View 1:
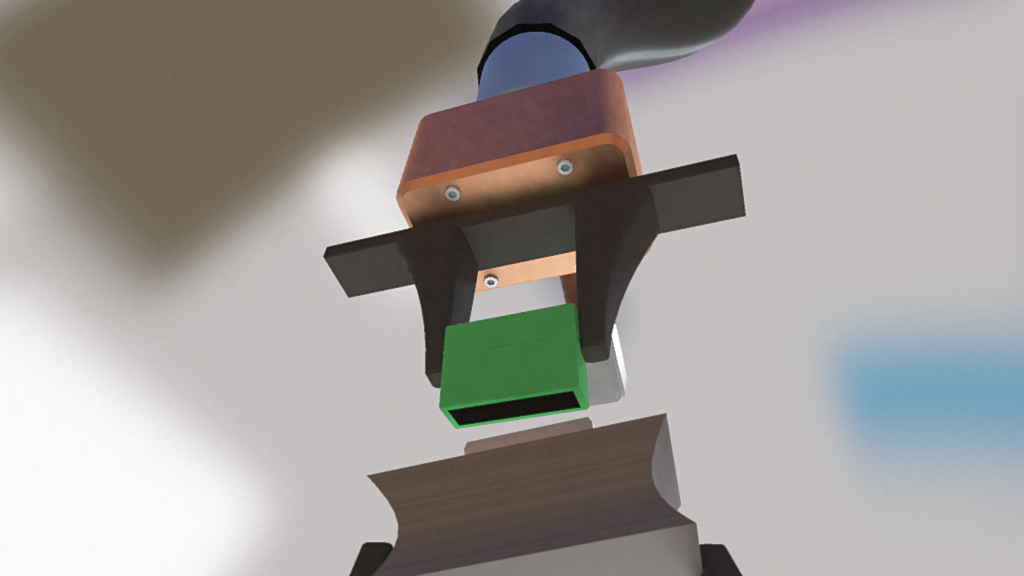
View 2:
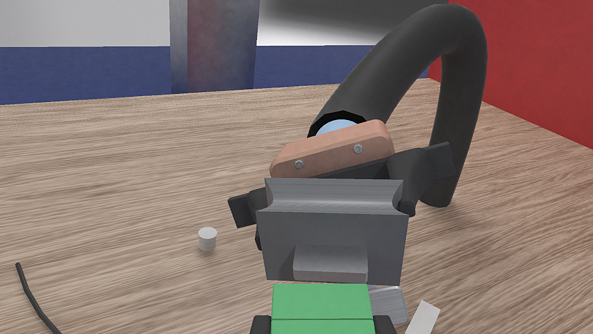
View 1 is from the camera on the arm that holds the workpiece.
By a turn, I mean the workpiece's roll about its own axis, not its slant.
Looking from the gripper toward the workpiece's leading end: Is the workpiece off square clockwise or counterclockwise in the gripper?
Counterclockwise
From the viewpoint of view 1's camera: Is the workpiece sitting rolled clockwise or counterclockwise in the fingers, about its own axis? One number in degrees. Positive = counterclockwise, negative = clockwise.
15.1
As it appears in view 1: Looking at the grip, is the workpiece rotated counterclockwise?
Yes
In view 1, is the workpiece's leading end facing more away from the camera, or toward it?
Away
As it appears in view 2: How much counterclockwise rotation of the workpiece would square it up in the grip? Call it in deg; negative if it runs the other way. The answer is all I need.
15.1
